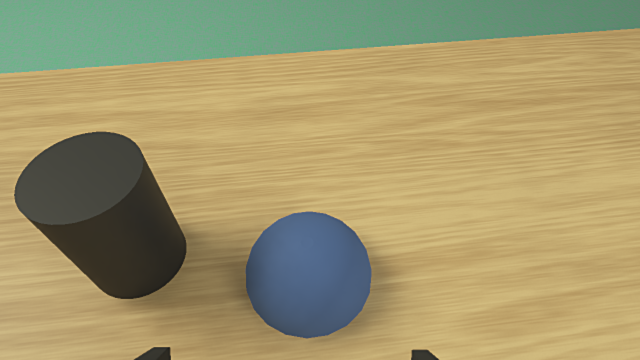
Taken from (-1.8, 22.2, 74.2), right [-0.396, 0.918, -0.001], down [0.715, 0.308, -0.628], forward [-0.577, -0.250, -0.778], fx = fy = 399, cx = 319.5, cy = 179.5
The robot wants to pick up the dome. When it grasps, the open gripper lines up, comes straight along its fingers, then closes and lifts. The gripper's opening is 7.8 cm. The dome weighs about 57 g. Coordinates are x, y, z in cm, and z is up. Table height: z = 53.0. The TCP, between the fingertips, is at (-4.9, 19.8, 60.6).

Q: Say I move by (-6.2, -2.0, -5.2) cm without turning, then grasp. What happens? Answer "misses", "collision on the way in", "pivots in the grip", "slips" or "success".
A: slips

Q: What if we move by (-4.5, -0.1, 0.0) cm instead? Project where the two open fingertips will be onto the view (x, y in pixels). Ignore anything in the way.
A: (238, 241) and (438, 243)
